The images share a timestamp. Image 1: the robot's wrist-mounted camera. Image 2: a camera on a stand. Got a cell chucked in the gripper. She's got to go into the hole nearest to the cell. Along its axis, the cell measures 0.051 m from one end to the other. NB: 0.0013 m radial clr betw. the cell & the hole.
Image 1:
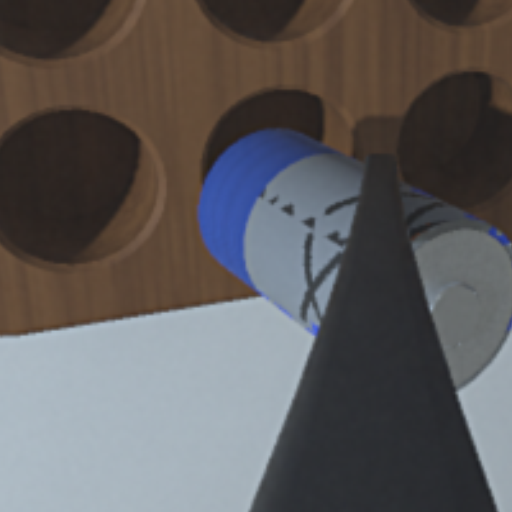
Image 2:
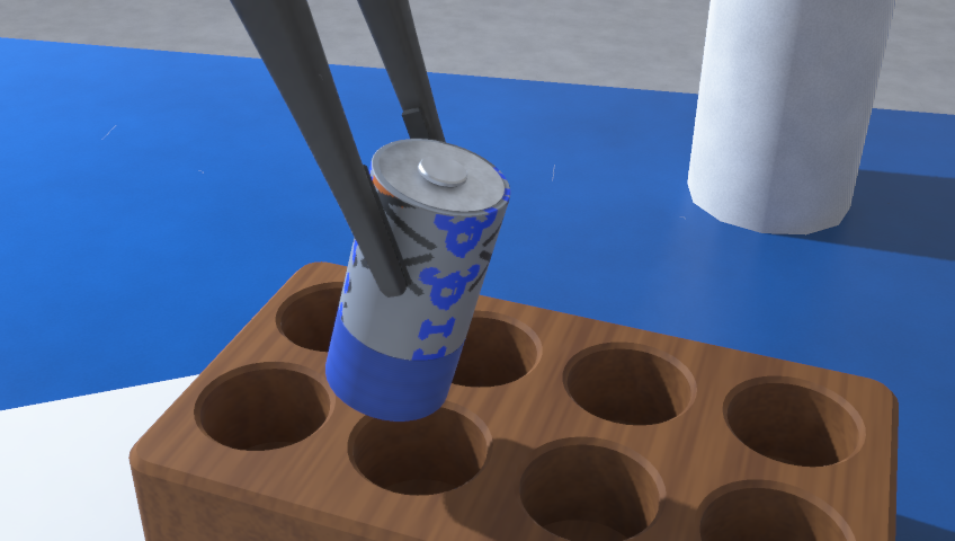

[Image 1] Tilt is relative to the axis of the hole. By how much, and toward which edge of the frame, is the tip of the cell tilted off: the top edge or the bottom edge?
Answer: 2° toward the bottom edge
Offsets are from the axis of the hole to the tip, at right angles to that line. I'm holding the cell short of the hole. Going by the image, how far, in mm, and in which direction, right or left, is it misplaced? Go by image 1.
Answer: 7.2 mm, left
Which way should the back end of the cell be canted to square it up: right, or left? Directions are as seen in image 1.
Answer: It should be canted left.
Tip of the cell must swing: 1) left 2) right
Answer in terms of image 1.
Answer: 2
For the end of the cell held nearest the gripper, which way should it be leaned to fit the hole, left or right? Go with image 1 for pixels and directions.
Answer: left
